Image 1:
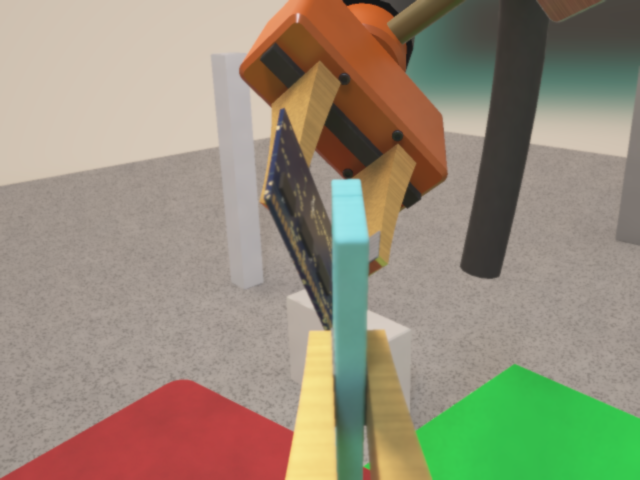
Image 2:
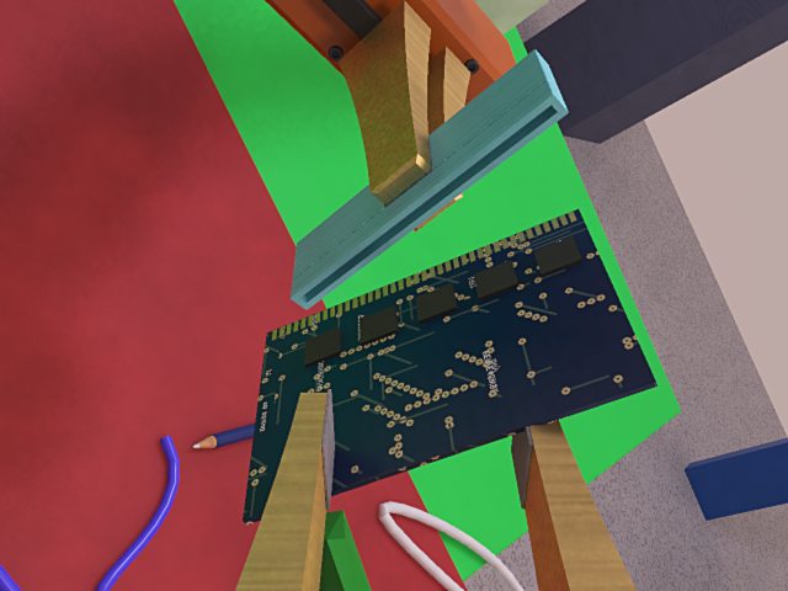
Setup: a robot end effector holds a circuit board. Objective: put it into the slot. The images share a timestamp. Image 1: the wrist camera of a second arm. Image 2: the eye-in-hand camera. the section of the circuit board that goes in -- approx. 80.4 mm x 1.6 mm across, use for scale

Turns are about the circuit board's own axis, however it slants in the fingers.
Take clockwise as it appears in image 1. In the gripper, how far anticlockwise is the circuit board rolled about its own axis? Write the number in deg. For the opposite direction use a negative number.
-25
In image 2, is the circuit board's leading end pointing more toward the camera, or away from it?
away
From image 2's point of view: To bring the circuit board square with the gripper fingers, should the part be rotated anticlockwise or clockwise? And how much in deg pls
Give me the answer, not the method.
25° clockwise
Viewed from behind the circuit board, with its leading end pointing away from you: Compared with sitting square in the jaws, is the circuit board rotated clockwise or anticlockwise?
anticlockwise
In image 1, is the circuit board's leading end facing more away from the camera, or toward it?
toward
